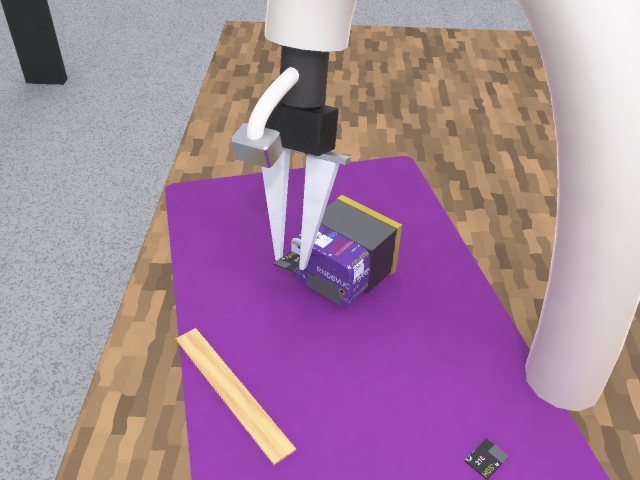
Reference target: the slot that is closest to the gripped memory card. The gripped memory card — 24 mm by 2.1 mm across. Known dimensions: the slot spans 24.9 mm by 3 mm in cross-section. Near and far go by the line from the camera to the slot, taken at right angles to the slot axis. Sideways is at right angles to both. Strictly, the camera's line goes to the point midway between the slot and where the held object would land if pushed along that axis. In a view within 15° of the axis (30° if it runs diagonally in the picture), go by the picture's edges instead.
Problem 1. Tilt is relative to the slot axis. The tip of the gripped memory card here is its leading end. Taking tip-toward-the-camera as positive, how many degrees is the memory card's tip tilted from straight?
-16 degrees
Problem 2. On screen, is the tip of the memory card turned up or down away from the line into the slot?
down
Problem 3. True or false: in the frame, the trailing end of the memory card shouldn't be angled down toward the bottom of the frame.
False
